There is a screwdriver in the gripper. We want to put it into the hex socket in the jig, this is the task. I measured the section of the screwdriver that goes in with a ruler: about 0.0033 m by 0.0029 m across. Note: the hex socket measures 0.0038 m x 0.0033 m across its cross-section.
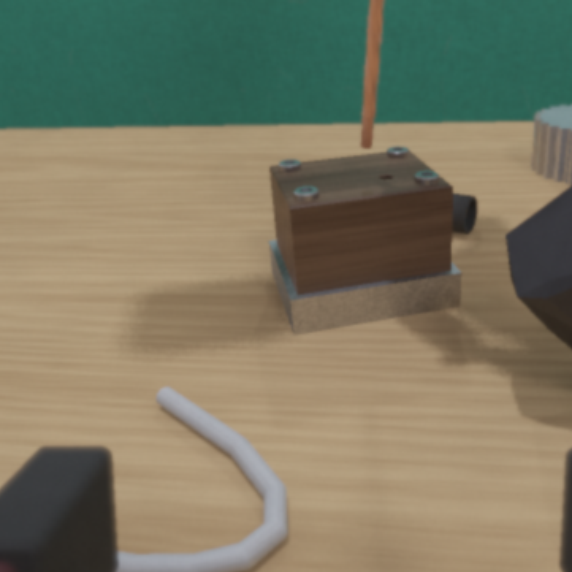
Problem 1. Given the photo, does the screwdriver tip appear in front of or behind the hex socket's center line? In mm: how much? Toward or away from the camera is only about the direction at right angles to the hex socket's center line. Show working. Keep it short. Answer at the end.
Tip at x=366, y=146, hex socket at x=386, y=176
Gap along the axis ≈ 9.3 mm
Pushed straight in, it lands at x=367, y=178
Its miss has a component of 1.3 px toward the viewer
Scale that way ≈ 1.2 px/mm
Offset = 1.3 / 1.2 = 1.1 mm
=> 1.1 mm in front
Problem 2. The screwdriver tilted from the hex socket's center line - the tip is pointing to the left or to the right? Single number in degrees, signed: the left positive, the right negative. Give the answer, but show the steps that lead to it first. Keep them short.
Tip at x=366, y=146
30 mm back along its center line: x=373, y=42
If it were straight, that would be at x=362, y=32
The difference has a component of 11.2 px to the right
At about 4.02 px/mm, that's 11.2 / 4.02 = 2.8 mm
Its top leans asin(2.8 / 30) = 5° that way, so its tip points to the left
=> 5
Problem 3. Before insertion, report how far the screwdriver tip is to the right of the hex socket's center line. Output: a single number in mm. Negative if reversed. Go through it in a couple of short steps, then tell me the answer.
Tip at x=366, y=146, hex socket at x=386, y=176
Gap along the axis ≈ 9.3 mm
Pushed straight in, it lands at x=367, y=178
Its miss has a component of 18.8 px to the left
Scale that way ≈ 3.58 px/mm
Offset = 18.8 / 3.58 = 5.3 mm
=> -5.3
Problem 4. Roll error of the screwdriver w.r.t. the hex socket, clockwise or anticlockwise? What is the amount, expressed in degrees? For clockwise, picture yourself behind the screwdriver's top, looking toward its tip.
Can't tell exactly from this view: somewhere between 11 degrees clockwise and 49 degrees anticlockwise. I'd look again from closer, or from another side.
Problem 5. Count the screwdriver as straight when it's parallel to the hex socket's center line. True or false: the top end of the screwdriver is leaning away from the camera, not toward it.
False
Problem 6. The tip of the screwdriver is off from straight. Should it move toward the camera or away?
toward
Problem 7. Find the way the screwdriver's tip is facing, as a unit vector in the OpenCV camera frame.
[-0.03, 0.74, 0.67]
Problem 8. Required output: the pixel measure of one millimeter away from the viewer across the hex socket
1.2
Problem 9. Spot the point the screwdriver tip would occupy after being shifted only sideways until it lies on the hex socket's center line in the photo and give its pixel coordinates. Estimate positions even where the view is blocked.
x=385, y=144
